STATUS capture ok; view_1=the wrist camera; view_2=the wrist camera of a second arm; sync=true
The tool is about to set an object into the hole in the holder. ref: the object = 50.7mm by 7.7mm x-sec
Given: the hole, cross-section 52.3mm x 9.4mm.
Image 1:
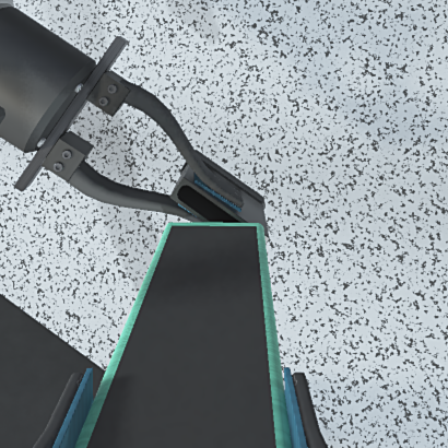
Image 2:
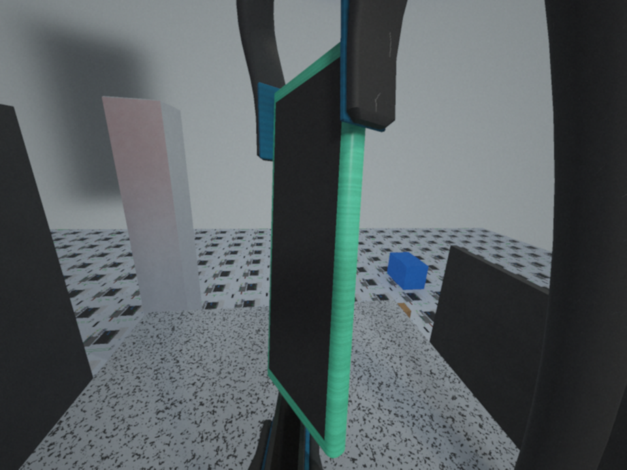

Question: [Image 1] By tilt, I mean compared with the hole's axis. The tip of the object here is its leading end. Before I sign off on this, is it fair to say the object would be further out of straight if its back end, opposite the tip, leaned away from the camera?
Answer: Yes
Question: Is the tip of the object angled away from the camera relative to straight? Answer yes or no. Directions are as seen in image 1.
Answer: no
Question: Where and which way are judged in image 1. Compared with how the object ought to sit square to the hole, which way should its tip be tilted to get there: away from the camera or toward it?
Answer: Away from the camera
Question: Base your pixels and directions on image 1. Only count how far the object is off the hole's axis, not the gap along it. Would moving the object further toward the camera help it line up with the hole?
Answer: Yes
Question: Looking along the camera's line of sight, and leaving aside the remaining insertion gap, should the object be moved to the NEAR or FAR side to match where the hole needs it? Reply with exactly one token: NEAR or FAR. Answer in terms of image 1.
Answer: NEAR
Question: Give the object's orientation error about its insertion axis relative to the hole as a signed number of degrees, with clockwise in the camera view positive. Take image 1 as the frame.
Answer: -35.1°
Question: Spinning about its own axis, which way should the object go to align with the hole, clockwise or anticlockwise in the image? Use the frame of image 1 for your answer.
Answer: It should go clockwise.
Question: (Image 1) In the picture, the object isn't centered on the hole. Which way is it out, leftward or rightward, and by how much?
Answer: Leftward, 1.7 mm
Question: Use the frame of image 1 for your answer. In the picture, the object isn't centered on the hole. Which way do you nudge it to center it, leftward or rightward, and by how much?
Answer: Rightward, 1.7 mm
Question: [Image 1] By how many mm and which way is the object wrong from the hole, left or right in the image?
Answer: 1.7 mm left
